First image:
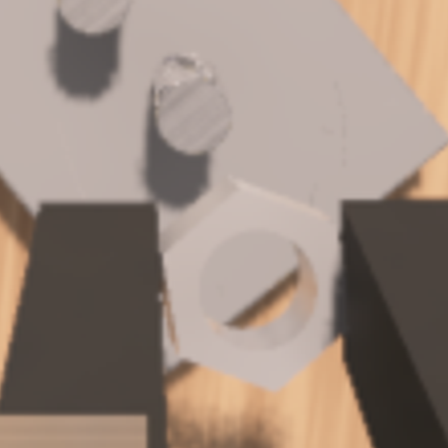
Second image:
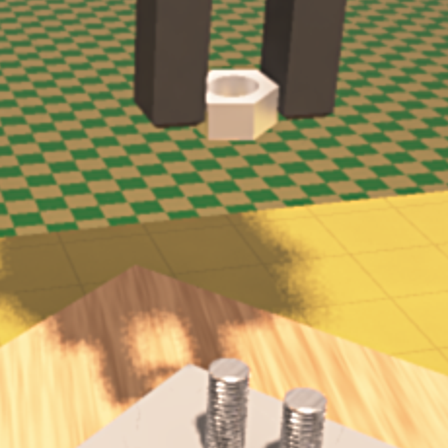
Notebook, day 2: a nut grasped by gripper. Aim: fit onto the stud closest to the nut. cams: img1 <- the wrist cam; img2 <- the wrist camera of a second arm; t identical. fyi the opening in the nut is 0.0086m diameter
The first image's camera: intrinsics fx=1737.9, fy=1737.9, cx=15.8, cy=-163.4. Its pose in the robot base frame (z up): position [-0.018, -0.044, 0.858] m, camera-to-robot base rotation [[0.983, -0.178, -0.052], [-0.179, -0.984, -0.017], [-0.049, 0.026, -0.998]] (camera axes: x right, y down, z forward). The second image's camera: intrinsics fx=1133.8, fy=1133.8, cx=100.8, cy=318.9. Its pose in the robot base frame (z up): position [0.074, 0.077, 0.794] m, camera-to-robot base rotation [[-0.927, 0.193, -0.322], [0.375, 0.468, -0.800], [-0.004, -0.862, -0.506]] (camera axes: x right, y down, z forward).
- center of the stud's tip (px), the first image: (193, 117)
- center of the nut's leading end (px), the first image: (243, 271)
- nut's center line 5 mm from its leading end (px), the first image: (253, 285)
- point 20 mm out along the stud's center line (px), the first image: (205, 158)
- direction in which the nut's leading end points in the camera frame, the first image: [-0.03, 0.06, 1.00]
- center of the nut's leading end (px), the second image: (232, 123)
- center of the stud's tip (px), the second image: (229, 368)
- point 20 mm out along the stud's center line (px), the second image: (235, 274)
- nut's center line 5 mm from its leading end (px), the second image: (232, 96)
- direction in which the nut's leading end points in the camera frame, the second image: [0.06, 0.81, 0.59]
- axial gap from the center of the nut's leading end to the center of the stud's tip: 0.047 m
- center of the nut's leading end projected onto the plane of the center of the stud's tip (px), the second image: (218, 361)
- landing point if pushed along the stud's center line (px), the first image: (205, 145)
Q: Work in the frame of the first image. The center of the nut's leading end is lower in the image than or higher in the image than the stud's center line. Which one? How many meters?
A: 0.003 m lower
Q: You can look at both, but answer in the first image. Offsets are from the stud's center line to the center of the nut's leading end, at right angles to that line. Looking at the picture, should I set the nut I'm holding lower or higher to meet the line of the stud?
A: higher
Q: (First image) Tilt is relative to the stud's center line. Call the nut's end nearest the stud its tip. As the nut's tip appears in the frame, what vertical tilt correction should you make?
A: Tip tilted up
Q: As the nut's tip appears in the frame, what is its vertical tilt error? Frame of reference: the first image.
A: Tip tilted down
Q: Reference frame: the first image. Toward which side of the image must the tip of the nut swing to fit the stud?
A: Right
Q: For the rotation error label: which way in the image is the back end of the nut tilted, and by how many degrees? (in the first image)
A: Right, 4.4°
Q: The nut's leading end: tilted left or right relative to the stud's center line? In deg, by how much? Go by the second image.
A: 2.6° right
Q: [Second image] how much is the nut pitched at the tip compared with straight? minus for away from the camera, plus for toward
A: -5.9°
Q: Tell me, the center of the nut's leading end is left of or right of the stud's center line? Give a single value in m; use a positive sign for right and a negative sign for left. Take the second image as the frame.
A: -0.002
